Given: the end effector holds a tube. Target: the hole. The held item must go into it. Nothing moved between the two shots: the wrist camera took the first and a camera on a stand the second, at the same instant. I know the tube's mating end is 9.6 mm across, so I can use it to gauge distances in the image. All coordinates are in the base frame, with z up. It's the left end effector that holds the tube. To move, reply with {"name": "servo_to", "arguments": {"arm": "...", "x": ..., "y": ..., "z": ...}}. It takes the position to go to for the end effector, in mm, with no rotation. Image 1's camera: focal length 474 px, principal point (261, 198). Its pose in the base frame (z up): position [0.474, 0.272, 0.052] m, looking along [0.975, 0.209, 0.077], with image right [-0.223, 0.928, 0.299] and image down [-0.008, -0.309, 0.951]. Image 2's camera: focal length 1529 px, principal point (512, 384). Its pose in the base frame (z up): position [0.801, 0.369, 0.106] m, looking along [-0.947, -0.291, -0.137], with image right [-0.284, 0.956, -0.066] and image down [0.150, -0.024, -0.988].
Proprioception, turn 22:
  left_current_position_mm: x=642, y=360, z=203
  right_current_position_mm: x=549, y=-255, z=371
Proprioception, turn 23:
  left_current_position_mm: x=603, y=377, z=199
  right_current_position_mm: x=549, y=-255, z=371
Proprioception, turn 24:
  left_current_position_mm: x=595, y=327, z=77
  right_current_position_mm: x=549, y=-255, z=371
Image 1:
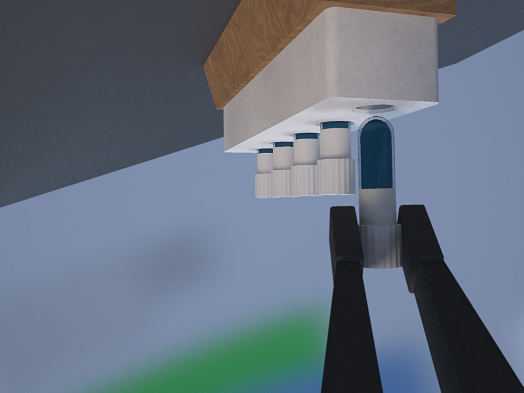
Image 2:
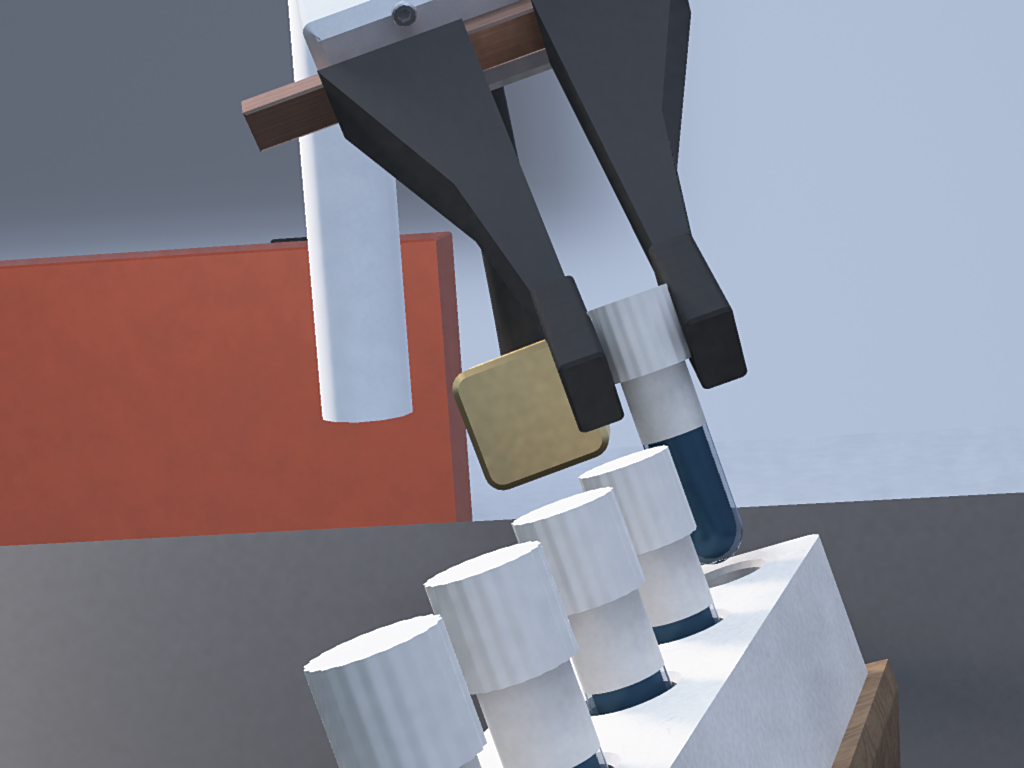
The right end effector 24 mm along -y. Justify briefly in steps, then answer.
Now at x=549, y=-255, z=371
Move by x=0, y=-24, z=0
x: 549 + 0 = 549
y: -255 - 24 = -279
z: 371 + 0 = 371
Answer: {"name": "servo_to", "arguments": {"arm": "right", "x": 549, "y": -279, "z": 371}}
